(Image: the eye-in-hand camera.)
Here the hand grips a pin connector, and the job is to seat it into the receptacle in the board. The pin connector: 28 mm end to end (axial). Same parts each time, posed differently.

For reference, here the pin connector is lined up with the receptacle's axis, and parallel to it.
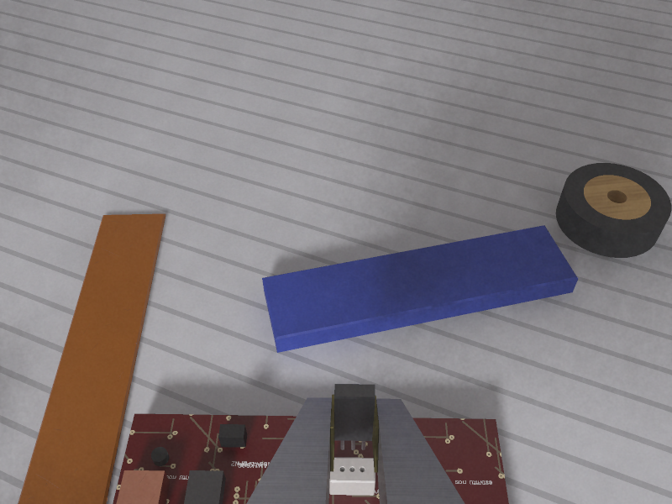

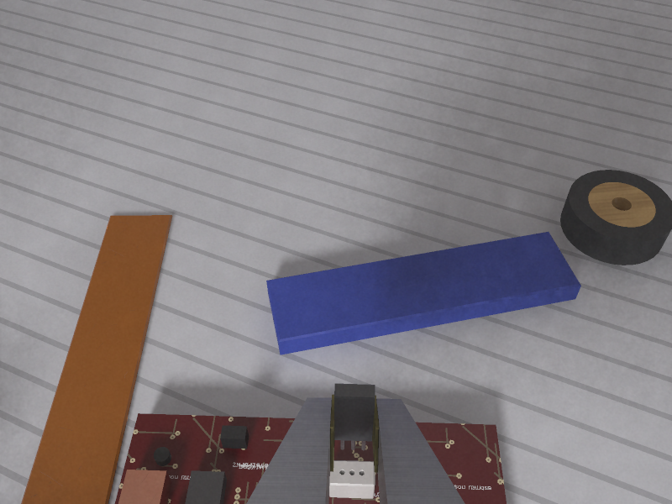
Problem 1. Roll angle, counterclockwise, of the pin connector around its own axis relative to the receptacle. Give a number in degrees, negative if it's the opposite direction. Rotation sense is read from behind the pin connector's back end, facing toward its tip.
0

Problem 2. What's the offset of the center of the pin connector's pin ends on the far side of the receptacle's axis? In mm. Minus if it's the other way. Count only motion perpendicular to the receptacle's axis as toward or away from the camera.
0

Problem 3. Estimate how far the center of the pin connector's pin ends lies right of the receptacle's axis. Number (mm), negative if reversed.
0

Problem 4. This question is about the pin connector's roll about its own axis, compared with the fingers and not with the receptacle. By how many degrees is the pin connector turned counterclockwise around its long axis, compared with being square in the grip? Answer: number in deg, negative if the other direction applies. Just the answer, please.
-1
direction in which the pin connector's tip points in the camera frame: [0.01, 0.66, 0.75]

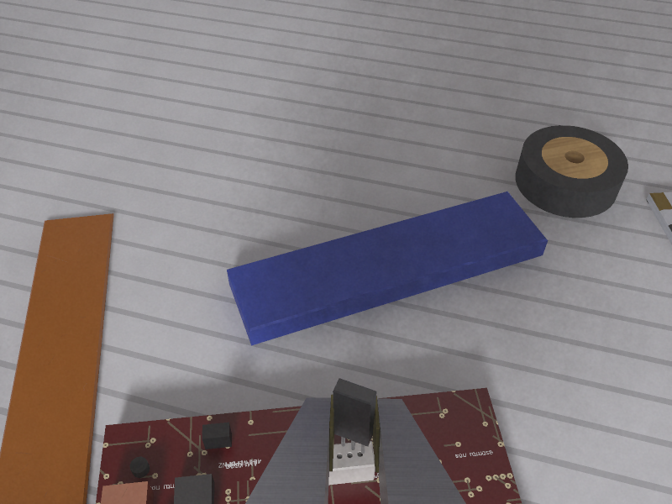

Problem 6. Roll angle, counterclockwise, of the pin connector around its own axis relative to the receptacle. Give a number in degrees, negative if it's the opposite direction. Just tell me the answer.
-29

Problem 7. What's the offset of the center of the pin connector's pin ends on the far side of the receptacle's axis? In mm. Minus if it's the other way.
1

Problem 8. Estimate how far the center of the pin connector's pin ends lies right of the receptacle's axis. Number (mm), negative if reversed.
1

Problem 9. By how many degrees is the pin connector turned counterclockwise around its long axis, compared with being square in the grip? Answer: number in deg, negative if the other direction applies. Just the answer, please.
-21
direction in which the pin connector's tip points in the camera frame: [0.01, 0.66, 0.75]

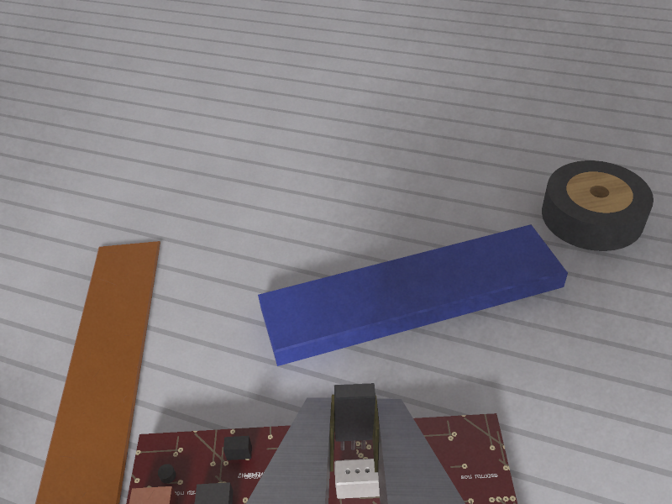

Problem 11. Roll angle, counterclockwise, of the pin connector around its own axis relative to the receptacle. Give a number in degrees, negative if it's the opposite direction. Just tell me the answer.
1

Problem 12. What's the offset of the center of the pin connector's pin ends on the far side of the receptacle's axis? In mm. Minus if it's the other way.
-1

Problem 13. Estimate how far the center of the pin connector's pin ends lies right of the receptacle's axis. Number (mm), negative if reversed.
-1

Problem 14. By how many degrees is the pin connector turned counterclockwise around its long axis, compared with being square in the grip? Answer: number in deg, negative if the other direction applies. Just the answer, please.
4
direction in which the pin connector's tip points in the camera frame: [0.01, 0.66, 0.75]

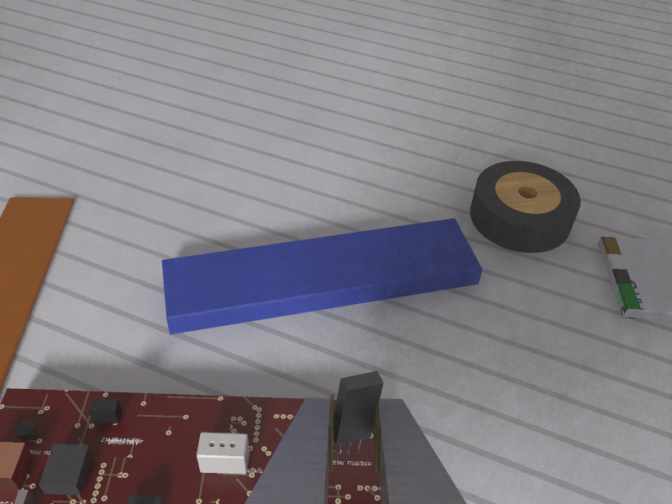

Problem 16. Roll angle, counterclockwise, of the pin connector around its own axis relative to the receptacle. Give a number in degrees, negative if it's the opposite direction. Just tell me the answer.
20

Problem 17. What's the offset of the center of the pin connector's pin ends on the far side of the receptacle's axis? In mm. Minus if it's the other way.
-6

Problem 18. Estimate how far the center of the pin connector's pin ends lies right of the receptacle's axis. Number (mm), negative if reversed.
30

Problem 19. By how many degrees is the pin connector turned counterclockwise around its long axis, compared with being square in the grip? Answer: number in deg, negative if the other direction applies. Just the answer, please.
21
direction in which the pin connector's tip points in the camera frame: [-0.11, 0.77, 0.63]

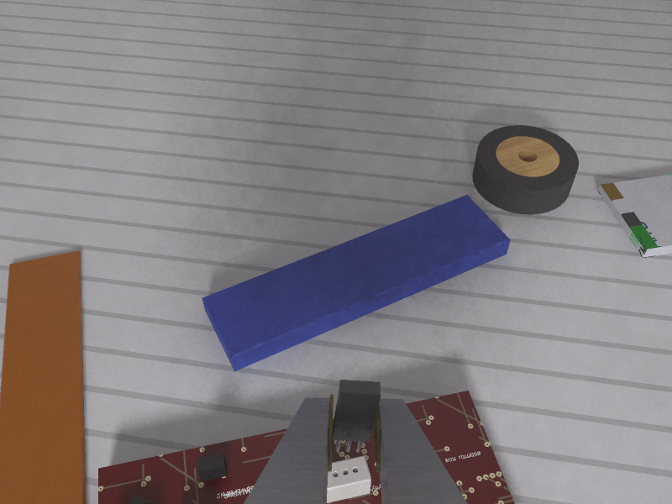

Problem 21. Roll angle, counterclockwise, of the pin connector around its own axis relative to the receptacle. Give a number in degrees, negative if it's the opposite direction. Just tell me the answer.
-14

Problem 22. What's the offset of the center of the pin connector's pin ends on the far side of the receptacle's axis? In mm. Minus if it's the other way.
2

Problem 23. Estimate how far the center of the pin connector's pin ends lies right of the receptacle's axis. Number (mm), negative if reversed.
0

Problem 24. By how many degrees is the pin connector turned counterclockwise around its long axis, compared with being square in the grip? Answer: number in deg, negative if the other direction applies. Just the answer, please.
0
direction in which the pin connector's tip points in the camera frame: [-0.08, 0.70, 0.71]
